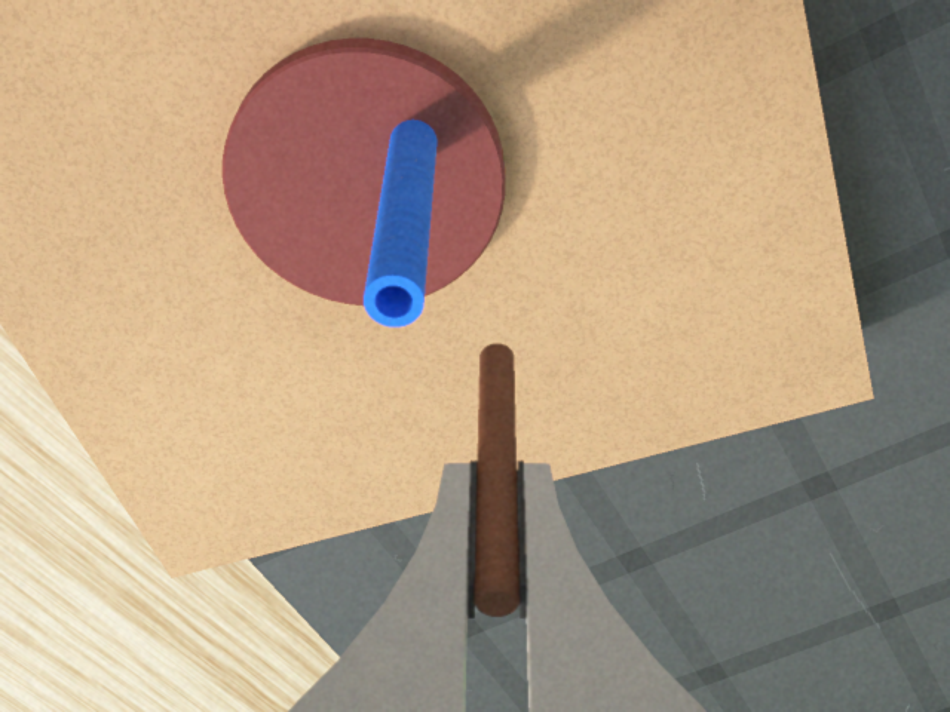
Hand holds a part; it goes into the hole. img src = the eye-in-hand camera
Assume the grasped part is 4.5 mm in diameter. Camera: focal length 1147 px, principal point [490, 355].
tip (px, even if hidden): [496, 355]
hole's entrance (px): [393, 301]
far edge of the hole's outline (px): [393, 317]
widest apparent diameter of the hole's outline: 38 px
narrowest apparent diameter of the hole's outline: 32 px
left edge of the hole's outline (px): [374, 300]
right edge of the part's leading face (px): [510, 356]
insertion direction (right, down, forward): [-0.01, -0.56, 0.83]
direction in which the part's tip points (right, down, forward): [0.00, -0.56, 0.83]
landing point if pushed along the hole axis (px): [496, 326]
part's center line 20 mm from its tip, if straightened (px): [498, 451]
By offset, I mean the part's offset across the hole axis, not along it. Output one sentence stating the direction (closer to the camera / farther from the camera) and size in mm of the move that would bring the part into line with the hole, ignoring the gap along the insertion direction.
Move it 3.1 mm closer to the camera.
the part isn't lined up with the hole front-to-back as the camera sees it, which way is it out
back, away from the camera
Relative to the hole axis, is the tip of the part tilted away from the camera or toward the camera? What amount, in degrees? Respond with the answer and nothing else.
0°
